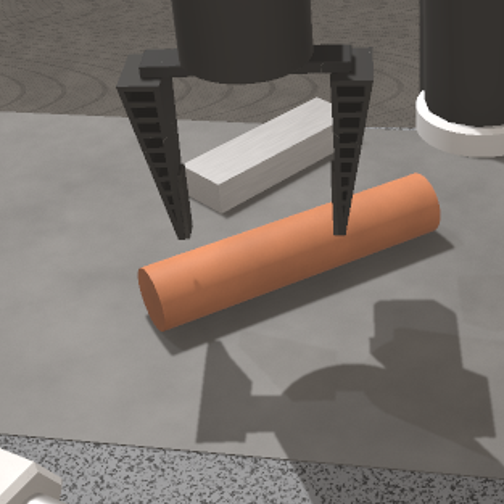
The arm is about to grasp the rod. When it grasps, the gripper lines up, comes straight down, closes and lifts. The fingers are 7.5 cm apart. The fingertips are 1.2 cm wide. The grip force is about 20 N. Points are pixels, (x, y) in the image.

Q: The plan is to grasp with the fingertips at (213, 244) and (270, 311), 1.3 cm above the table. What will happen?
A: It's held firmly, and lifts cleanly.
